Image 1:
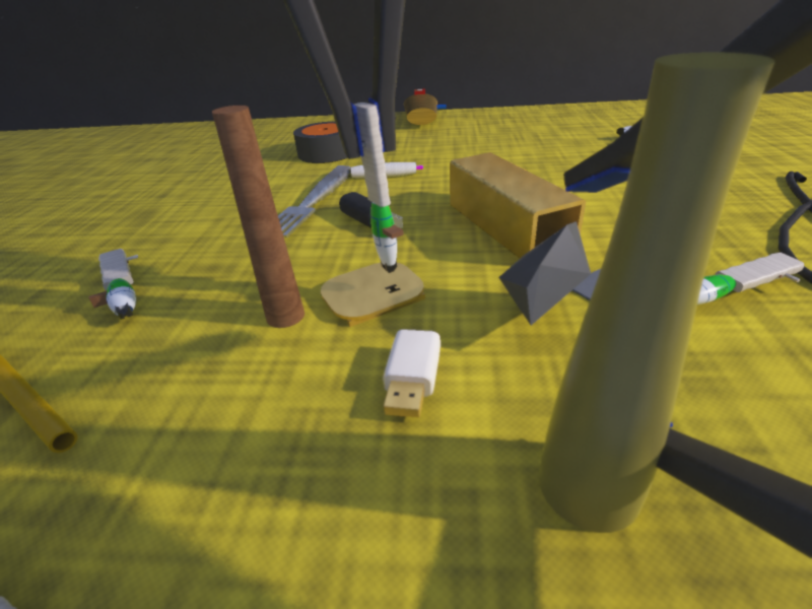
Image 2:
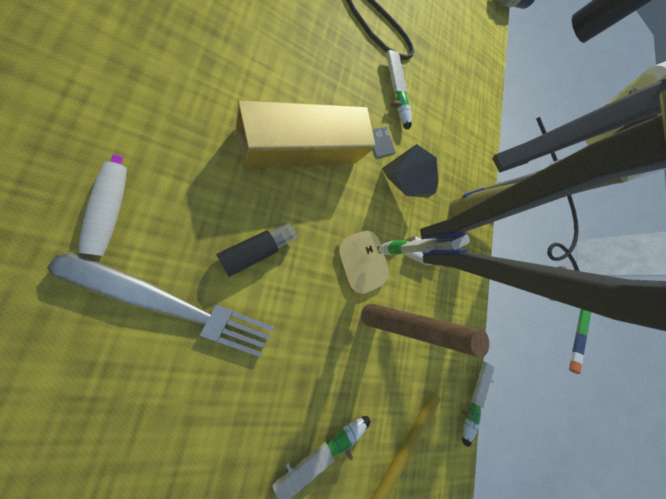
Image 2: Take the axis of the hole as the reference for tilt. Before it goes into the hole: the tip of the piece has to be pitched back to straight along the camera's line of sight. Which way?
Toward the lens
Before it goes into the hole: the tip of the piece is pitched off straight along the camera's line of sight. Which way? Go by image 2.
Away from the lens
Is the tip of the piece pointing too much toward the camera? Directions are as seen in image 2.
No
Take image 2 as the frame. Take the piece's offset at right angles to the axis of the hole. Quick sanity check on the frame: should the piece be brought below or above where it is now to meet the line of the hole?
Above
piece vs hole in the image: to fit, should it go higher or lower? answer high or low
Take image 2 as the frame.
high
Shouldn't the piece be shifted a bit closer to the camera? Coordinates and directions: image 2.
Yes
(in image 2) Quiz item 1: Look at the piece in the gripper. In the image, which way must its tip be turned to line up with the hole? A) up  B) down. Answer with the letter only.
B
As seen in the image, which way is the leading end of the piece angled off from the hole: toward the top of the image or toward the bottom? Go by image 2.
top
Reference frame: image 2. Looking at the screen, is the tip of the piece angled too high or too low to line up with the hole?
Too high
